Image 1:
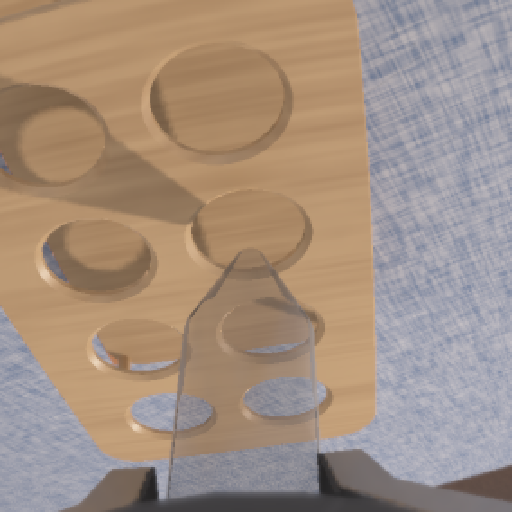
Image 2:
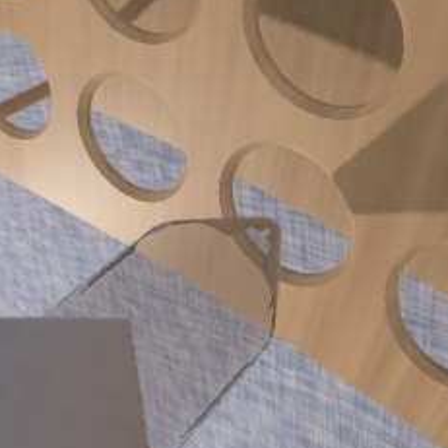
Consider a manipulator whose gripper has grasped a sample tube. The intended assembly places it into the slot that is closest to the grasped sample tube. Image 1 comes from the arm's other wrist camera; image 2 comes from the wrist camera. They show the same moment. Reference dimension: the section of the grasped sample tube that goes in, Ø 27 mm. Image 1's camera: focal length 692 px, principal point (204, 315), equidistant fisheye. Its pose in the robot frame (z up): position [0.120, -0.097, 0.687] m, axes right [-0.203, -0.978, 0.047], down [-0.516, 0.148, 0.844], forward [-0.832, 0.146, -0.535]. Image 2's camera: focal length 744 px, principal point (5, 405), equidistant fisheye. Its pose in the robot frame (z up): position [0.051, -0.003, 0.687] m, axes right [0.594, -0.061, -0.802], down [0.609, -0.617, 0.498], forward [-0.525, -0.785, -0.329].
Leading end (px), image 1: (250, 259)
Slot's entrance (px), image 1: (248, 237)
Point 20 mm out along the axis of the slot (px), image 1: (254, 301)
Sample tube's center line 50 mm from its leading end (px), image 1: (246, 442)
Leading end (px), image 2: (265, 233)
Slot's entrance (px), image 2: (284, 216)
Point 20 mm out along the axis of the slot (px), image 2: (226, 264)
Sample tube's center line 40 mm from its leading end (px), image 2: (147, 348)
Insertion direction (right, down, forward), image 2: [0.73, -0.57, 0.39]
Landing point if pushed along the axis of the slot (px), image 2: (285, 216)
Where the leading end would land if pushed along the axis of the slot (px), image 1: (248, 236)

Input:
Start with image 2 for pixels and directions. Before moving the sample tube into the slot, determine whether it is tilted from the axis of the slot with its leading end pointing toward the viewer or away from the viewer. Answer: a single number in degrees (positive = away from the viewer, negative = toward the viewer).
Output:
6

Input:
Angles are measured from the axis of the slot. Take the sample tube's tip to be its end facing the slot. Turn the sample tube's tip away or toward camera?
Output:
toward
